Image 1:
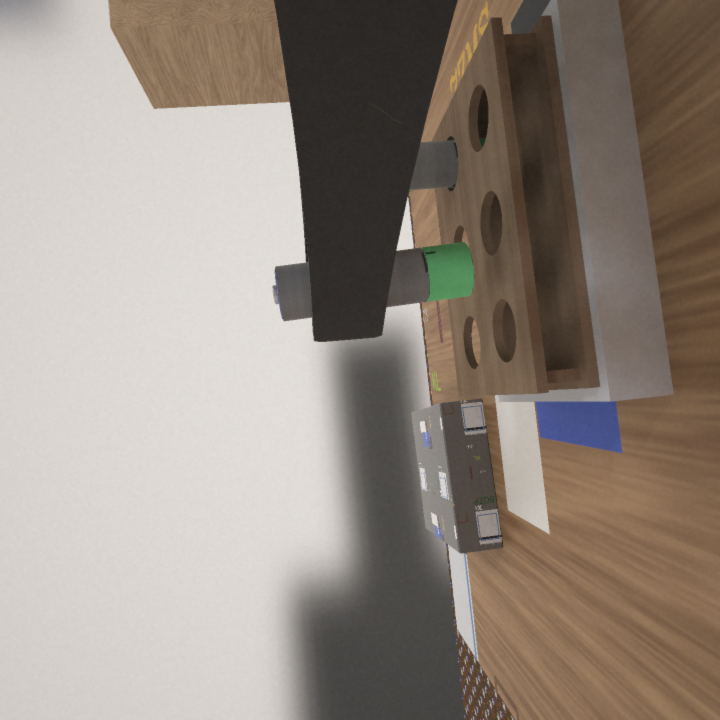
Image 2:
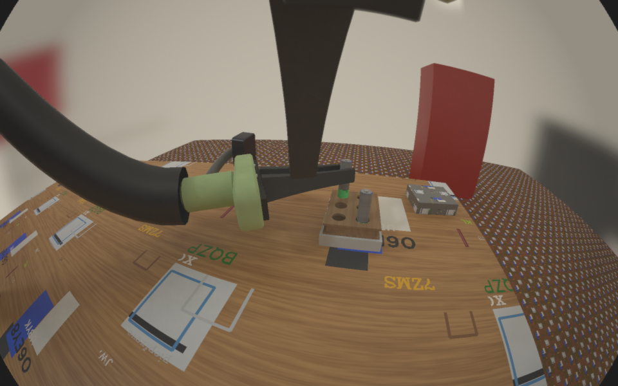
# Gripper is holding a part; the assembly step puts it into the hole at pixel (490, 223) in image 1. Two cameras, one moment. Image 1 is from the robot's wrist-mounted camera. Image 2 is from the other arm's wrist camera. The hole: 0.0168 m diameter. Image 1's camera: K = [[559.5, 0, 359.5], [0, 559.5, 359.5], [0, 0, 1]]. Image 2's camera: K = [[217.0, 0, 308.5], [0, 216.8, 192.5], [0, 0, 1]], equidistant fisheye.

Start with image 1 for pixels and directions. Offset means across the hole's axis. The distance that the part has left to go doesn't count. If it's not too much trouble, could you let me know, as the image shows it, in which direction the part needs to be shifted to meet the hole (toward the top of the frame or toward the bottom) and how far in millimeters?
Toward the top of the frame, 11.4 mm
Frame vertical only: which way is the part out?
Toward the bottom
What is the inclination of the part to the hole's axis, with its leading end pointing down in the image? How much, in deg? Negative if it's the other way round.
-3
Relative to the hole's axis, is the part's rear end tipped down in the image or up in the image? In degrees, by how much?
Down, 3 degrees
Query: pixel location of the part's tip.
(466, 269)
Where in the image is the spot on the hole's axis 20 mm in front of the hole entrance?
(417, 229)
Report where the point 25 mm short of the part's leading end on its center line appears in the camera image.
(373, 281)
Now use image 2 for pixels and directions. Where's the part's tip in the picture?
(342, 196)
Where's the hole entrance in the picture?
(340, 205)
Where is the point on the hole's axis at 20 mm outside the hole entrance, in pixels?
(341, 191)
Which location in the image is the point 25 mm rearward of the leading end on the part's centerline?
(344, 178)
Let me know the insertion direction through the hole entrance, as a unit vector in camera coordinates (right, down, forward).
[0.00, 0.89, 0.45]
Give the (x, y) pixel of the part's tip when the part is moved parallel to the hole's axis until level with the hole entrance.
(342, 201)
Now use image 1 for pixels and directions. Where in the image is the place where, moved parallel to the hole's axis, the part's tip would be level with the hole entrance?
(494, 266)
